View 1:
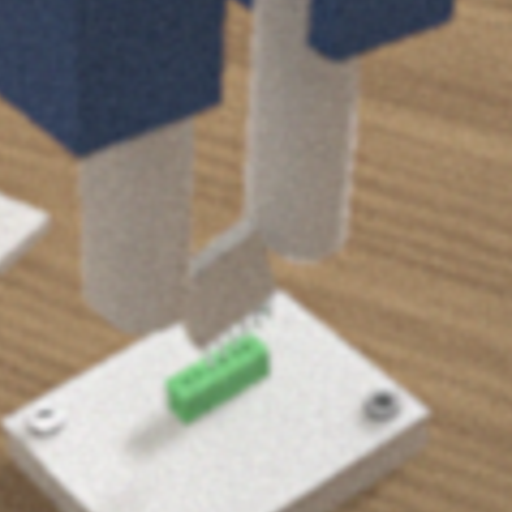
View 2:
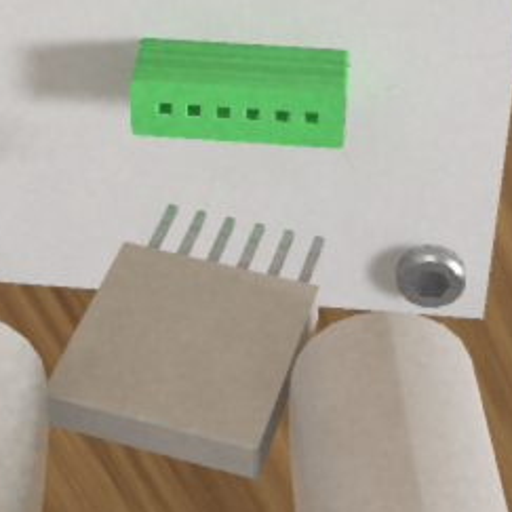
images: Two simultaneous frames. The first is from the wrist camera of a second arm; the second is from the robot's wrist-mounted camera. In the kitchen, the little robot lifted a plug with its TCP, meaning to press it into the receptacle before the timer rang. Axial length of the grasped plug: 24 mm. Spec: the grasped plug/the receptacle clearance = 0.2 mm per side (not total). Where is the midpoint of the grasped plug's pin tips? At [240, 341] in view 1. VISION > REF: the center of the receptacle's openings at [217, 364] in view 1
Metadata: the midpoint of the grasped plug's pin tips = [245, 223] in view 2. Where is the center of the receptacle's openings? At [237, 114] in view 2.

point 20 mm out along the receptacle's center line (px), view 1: [210, 277]
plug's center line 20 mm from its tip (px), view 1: [217, 267]
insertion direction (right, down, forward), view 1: [0.00, 0.68, 0.74]
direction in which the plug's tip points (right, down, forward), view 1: [0.14, 0.53, 0.83]
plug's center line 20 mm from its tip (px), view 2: [166, 396]
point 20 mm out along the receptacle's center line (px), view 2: [216, 265]
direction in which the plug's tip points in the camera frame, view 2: [0.33, -0.53, 0.79]
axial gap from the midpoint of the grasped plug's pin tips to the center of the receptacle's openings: 8.4 mm
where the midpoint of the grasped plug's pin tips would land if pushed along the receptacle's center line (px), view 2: [252, 163]
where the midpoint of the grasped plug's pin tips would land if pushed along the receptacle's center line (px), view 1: [243, 376]

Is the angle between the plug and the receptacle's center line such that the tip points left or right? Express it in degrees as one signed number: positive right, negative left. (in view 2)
12

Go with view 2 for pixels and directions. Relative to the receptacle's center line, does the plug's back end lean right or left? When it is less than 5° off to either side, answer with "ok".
left

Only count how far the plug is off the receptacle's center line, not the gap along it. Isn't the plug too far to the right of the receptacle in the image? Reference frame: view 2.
Yes

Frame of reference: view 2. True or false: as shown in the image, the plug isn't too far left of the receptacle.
True

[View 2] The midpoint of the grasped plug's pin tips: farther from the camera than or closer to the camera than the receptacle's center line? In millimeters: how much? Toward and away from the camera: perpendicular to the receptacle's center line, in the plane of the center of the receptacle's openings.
farther, 5.0 mm

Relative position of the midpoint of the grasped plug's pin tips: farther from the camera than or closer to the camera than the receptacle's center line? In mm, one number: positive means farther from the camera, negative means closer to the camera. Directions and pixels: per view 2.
5.0

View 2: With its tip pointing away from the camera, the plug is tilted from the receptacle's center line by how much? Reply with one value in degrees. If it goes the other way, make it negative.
-3
